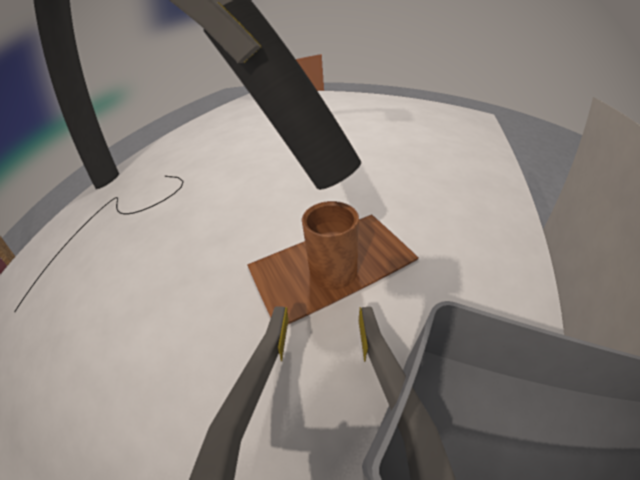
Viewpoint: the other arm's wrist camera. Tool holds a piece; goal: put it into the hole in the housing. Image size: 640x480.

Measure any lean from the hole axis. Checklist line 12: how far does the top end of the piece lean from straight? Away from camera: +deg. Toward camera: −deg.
11°
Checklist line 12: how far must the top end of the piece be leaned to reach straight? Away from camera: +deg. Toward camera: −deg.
-11°
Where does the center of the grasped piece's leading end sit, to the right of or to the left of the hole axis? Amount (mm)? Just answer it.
6.5 mm right
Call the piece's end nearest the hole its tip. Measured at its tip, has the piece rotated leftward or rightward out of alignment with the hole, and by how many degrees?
Rightward, 28°
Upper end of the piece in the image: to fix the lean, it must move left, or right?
right
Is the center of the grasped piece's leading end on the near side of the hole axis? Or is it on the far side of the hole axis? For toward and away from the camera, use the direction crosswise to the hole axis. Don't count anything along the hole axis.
Near side
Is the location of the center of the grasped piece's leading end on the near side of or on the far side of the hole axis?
Near side
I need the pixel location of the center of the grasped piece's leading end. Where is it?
x=338, y=173
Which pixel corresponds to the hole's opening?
x=330, y=216
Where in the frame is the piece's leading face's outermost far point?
x=339, y=165
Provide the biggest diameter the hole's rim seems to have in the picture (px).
48
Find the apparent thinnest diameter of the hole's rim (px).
29
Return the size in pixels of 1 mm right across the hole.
1.5
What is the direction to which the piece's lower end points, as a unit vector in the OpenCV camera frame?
[0.53, 0.71, 0.46]
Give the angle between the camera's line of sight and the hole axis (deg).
52
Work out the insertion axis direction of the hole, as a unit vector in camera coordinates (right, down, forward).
[0.06, 0.72, 0.69]
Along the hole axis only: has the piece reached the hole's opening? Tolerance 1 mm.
No
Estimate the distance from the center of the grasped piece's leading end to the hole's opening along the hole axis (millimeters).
36.4
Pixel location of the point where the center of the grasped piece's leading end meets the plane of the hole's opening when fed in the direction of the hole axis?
x=340, y=222
